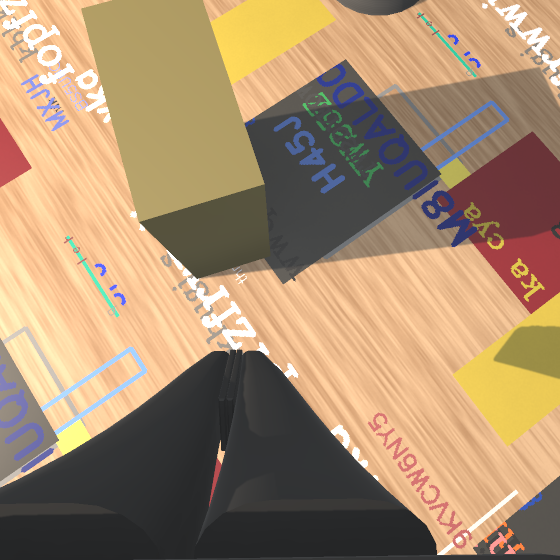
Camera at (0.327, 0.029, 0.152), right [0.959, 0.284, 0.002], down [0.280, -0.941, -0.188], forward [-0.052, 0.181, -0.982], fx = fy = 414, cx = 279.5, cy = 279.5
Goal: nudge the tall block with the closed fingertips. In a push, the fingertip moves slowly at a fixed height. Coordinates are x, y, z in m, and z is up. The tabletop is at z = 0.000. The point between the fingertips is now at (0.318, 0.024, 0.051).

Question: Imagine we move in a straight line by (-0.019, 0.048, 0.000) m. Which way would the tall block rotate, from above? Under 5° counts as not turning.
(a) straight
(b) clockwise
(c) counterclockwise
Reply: c

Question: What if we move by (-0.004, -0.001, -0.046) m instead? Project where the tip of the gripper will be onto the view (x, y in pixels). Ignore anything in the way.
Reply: (238, 366)

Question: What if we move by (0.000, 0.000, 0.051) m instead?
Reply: (195, 381)

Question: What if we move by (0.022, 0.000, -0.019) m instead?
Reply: (319, 392)
